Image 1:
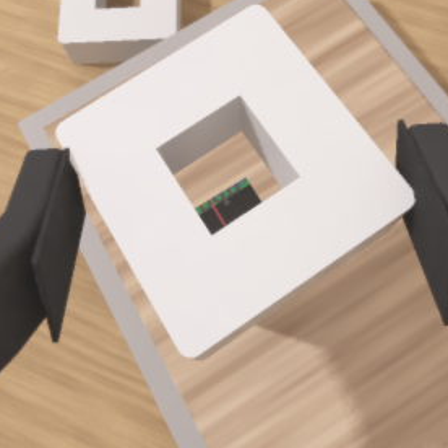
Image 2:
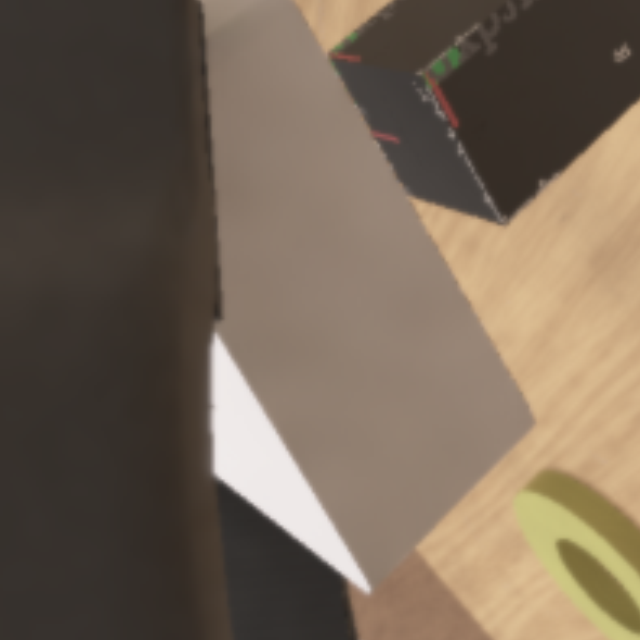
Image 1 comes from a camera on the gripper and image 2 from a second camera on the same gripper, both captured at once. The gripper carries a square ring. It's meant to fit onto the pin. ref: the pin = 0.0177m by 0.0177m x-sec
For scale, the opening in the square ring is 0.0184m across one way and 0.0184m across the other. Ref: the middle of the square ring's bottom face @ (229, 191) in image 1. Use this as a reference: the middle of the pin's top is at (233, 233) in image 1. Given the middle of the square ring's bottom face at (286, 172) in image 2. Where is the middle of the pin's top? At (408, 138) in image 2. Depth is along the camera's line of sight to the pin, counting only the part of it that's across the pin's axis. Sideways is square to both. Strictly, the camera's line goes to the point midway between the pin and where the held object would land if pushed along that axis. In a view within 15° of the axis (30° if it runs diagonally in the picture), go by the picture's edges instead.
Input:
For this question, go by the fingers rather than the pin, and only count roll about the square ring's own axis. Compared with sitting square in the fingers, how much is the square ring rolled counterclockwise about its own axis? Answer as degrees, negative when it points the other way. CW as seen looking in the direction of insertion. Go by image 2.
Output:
+30
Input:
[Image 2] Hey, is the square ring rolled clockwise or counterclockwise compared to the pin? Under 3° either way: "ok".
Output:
ok
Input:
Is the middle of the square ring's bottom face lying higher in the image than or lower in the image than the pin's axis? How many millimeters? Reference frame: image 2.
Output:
5.2 mm higher
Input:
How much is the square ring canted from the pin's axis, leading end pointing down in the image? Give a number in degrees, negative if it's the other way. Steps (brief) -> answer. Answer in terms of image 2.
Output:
Leading end at (286, 172)
10 mm back along its center line: (212, 234)
If it were straight, that would be at (213, 234)
The difference has a component of 0.7 px up in the image
At about 10.52 px/mm, that's 0.7 / 10.52 = 0.1 mm
Its rear end leans asin(0.1 / 10) = 1° that way, so its leading end points down in the image
Final answer: +1
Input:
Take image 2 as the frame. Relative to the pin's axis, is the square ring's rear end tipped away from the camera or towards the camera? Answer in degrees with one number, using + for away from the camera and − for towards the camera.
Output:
0
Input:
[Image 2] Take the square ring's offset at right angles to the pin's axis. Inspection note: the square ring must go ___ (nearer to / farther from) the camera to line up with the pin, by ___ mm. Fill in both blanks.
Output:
Nearer to, 3.6 mm
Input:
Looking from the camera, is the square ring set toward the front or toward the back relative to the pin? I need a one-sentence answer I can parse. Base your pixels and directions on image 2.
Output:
It is set toward the back.
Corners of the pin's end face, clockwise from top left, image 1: (177, 218), (246, 177), (291, 247), (220, 293)
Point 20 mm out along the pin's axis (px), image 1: (231, 213)
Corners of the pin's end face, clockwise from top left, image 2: (321, 57), (421, 74), (505, 226), (398, 193)
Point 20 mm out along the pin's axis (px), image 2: (265, 263)
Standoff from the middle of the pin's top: 11.3 mm
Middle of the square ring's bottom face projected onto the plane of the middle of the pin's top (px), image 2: (364, 107)
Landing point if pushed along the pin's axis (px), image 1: (231, 203)
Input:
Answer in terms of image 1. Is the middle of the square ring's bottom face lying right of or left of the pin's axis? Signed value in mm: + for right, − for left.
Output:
-0.2
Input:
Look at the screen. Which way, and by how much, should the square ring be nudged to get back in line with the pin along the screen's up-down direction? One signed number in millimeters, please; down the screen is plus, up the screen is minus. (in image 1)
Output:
+6.3 mm
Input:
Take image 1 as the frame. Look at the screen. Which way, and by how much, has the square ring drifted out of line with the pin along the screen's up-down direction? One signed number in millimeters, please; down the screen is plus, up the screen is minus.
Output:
-6.3 mm
